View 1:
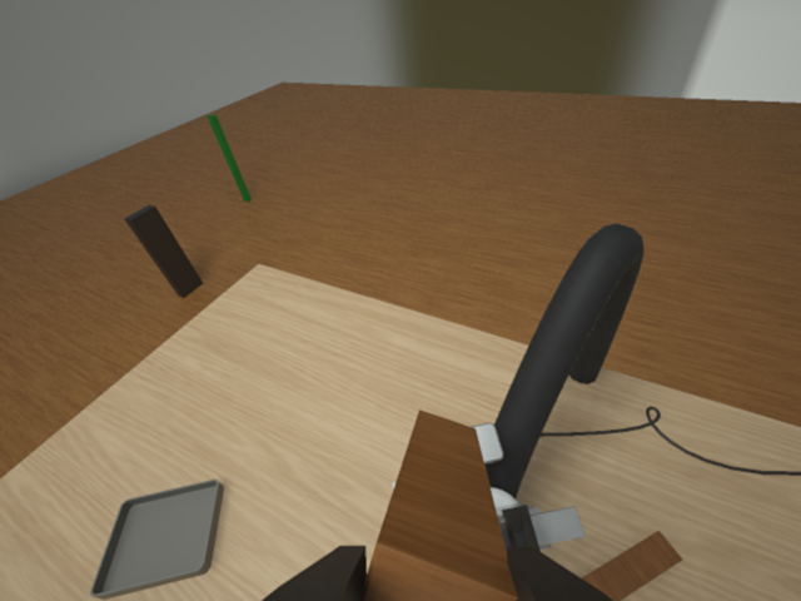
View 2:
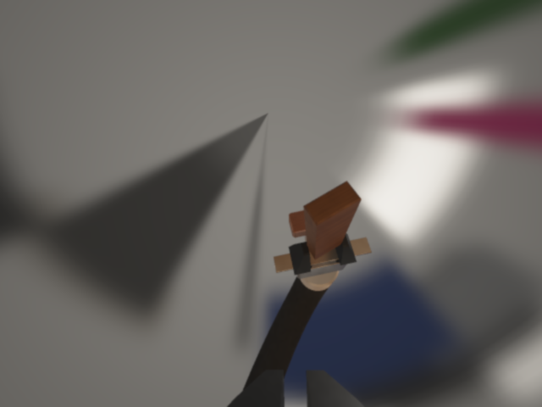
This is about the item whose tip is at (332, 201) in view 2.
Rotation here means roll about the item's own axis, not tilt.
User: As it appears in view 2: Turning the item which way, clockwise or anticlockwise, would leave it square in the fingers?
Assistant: Clockwise
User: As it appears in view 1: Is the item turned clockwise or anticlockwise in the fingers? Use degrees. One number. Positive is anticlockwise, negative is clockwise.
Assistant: -18.2
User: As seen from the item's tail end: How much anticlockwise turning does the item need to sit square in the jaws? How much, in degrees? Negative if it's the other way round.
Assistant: +18.2
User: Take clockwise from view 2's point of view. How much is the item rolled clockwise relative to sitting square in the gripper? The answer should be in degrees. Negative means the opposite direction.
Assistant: -18.2
